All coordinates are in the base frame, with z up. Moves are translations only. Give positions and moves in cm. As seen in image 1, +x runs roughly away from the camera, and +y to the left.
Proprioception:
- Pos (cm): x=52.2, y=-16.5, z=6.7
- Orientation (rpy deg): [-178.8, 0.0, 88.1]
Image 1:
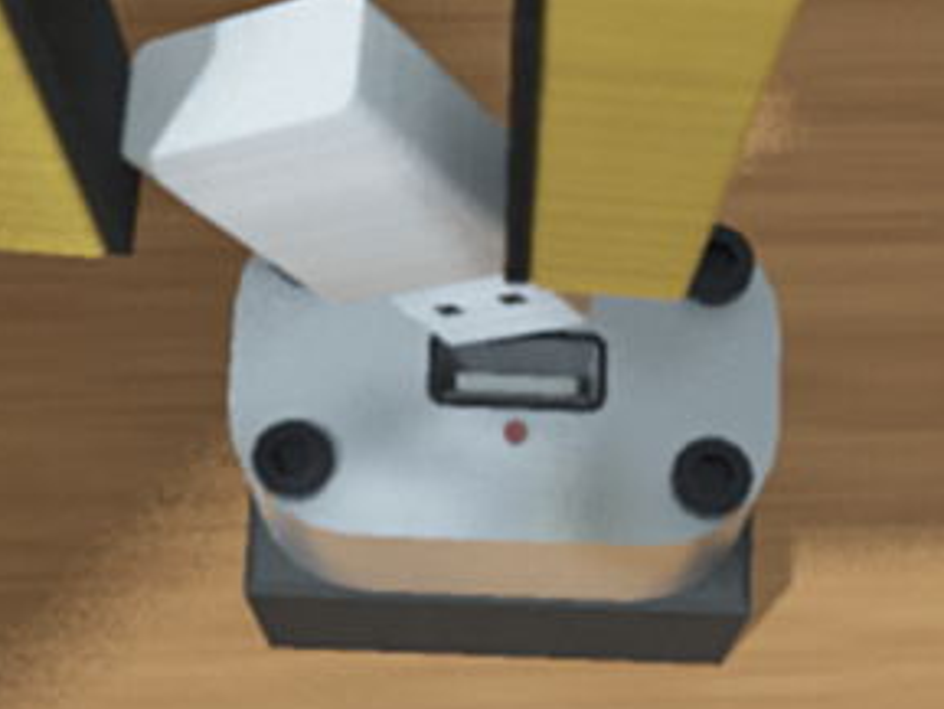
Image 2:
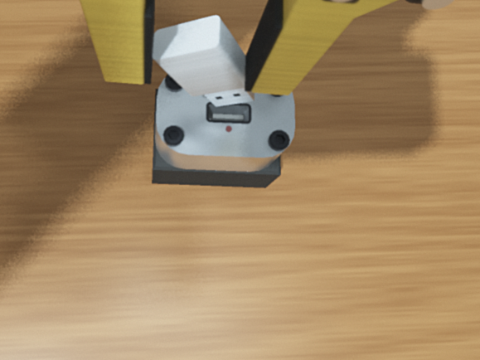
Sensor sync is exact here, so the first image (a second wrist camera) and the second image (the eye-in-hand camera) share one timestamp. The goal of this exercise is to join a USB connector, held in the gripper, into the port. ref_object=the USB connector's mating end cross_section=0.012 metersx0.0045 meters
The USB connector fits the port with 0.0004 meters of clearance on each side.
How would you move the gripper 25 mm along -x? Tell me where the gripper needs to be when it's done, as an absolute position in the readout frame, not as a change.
x=49.7, y=-16.5, z=6.7
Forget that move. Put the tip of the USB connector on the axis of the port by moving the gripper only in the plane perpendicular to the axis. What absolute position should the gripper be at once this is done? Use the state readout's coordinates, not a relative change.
x=52.1, y=-16.5, z=6.7
